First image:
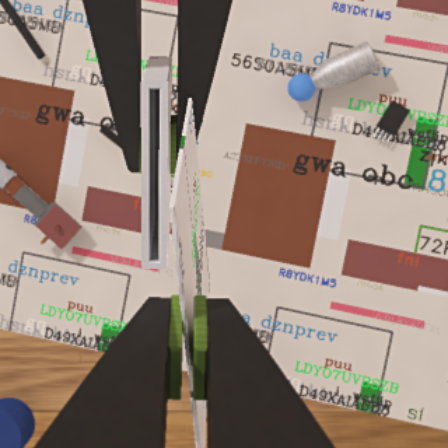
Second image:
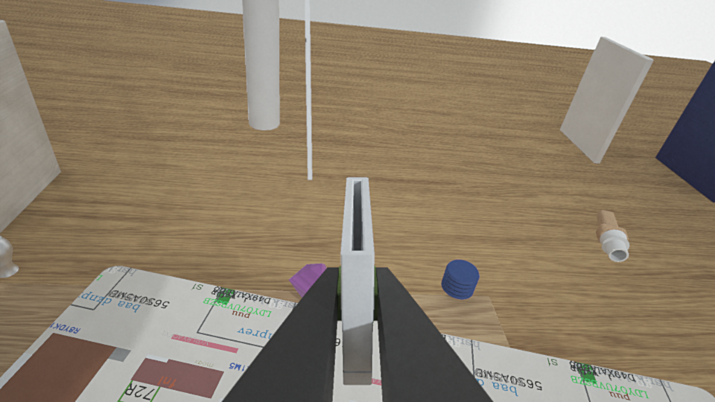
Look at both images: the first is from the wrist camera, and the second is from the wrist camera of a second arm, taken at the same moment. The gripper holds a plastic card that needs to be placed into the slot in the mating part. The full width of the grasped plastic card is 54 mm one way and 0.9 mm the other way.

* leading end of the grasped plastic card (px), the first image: [199, 191]
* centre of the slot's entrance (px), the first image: [154, 178]
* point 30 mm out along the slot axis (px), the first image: [148, 215]
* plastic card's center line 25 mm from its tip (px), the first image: [197, 224]
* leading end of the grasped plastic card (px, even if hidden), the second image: [309, 148]
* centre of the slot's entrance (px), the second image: [357, 207]
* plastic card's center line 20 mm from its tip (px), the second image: [308, 76]
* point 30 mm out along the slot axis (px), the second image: [357, 109]
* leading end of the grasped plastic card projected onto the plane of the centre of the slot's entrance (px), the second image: [312, 211]
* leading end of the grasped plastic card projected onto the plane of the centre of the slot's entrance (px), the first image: [199, 169]
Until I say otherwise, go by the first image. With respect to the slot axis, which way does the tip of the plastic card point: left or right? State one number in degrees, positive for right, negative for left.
1.8
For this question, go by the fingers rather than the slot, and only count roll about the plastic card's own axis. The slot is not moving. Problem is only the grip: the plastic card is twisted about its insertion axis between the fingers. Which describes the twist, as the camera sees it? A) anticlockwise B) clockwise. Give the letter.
A
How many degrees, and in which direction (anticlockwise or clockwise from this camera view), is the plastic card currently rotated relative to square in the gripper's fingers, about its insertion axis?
6.4°, anticlockwise
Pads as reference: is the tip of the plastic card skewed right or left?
right
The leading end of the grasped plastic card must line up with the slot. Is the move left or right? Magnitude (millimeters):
13.5 mm left
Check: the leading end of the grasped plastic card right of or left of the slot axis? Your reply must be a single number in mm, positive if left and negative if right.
-13.5
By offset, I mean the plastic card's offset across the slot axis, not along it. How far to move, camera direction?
3.8 mm away from the camera.
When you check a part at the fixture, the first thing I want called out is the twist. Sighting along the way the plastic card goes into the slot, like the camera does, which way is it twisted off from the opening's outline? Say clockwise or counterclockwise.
counterclockwise
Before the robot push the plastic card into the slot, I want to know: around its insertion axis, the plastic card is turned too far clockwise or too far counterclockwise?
Too far counterclockwise
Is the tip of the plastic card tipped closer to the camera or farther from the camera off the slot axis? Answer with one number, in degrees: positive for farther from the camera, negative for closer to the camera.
1.3
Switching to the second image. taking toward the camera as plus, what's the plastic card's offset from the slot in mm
+2.2 mm
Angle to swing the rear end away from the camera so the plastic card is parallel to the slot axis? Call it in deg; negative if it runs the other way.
1.5
